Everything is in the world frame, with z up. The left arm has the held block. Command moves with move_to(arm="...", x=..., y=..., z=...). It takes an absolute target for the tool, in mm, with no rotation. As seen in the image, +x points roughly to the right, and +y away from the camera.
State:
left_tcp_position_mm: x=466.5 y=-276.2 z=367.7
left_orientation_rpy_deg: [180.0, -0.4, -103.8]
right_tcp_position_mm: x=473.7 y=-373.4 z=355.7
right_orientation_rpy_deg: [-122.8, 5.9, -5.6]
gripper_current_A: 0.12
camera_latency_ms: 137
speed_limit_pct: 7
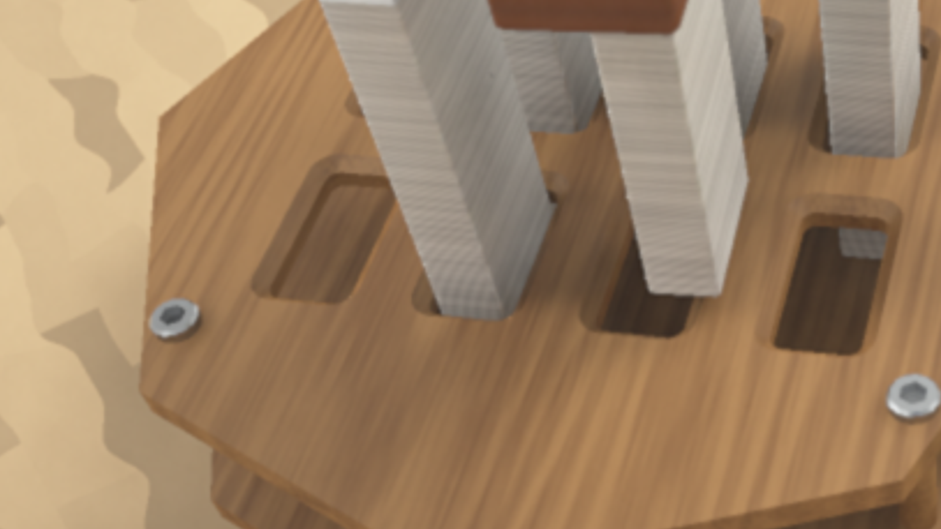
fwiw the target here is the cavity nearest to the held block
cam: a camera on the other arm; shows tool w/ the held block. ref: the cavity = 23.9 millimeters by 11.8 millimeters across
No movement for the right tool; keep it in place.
move_to(arm="right", x=473.7, y=-373.4, z=355.7)
